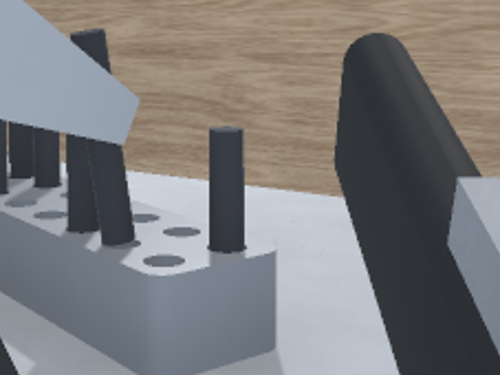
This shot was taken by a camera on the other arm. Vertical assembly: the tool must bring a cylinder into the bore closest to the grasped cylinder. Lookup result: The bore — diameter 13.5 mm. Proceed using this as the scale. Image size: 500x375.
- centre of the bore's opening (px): (121, 243)
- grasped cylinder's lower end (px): (118, 239)
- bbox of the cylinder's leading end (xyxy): [101, 233, 135, 245]
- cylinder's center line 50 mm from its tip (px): (96, 93)
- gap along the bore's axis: 0.0020 m
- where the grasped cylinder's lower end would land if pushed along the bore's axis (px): (118, 245)
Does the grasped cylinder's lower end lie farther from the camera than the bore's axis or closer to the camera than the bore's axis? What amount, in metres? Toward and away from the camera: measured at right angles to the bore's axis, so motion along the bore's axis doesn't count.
Can't tell exactly from this view: probably between 0.0100 m closer and 0.0020 m farther. I'd look again from closer, or from another side.
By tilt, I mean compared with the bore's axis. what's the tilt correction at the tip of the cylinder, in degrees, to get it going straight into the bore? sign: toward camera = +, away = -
+4.4°
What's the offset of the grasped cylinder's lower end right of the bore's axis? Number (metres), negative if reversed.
-0.0008
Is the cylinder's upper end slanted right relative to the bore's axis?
no
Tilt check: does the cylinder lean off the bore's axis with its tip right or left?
right
